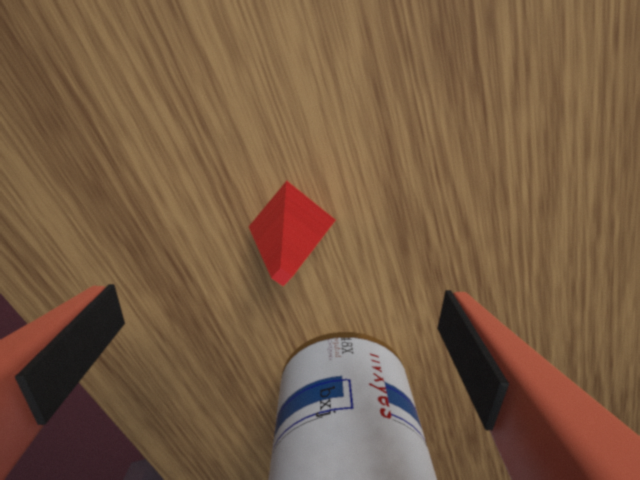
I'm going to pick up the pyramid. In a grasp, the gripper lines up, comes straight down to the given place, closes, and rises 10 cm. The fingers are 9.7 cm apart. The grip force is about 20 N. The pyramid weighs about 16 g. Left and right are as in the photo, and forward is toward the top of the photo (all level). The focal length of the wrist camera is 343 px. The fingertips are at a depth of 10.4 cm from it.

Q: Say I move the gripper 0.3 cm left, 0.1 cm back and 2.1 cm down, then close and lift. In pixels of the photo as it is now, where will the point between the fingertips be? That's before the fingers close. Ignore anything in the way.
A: [278, 273]

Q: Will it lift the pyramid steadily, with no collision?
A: Yes

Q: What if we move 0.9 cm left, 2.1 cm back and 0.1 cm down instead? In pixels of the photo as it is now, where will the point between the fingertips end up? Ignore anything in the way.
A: [258, 355]

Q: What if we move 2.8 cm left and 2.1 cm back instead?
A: [200, 360]

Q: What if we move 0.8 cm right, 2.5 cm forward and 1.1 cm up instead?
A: [304, 248]

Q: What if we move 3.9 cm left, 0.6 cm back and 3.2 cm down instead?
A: [191, 269]
